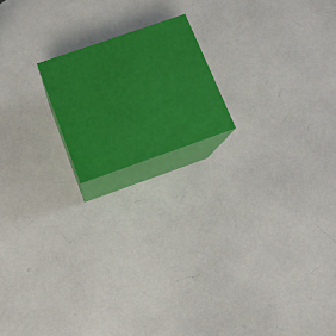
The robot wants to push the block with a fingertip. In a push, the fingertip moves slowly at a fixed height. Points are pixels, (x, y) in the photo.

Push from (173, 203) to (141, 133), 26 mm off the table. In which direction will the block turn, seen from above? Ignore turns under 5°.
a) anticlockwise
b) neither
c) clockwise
b
